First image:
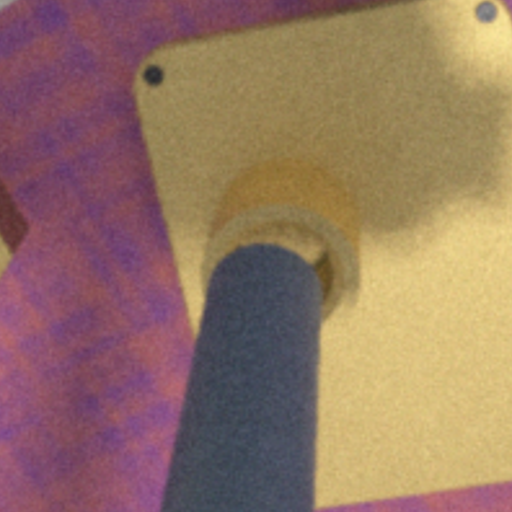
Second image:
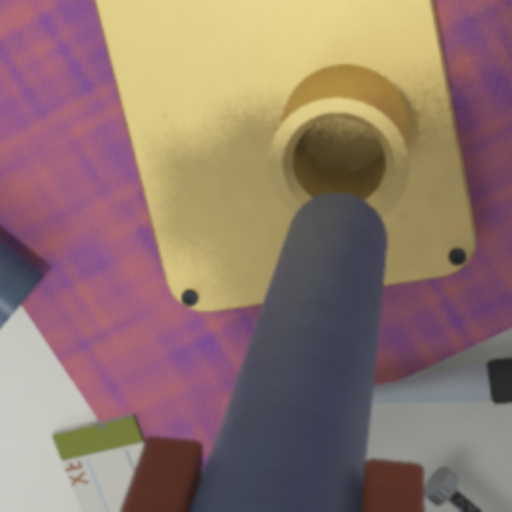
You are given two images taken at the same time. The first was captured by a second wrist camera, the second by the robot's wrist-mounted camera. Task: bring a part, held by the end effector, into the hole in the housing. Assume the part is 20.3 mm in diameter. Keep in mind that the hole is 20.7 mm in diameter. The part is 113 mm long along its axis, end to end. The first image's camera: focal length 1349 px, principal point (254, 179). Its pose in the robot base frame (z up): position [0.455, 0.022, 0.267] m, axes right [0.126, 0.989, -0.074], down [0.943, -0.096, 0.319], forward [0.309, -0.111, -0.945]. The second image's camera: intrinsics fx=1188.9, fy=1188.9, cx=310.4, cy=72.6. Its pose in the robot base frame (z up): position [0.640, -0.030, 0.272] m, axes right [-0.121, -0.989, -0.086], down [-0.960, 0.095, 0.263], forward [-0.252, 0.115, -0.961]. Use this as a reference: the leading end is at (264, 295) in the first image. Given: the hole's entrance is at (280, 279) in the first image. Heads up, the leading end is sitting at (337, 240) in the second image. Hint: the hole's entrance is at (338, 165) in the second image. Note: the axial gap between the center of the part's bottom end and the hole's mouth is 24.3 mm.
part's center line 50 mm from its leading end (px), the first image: (244, 456)
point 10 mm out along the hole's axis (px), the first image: (277, 300)
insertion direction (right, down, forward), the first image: [0.07, -0.32, 0.94]
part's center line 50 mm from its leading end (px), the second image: (314, 348)
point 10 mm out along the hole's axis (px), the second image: (335, 181)
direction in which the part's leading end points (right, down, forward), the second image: [0.10, -0.21, 0.97]
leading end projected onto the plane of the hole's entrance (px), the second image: (344, 196)
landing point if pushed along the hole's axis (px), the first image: (273, 244)
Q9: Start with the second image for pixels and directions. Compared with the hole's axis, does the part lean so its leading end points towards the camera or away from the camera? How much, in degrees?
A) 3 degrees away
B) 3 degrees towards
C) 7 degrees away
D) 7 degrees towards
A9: A
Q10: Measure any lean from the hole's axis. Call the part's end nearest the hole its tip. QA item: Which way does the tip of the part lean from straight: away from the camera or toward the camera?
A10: The tip leans 3° away from the camera.
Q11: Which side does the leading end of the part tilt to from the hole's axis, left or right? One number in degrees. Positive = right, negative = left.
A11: 1
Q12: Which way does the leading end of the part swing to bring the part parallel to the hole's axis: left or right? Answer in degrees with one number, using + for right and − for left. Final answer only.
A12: -1
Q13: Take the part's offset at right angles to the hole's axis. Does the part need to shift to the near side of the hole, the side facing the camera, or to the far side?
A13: near
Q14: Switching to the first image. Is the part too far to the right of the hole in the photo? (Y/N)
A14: N
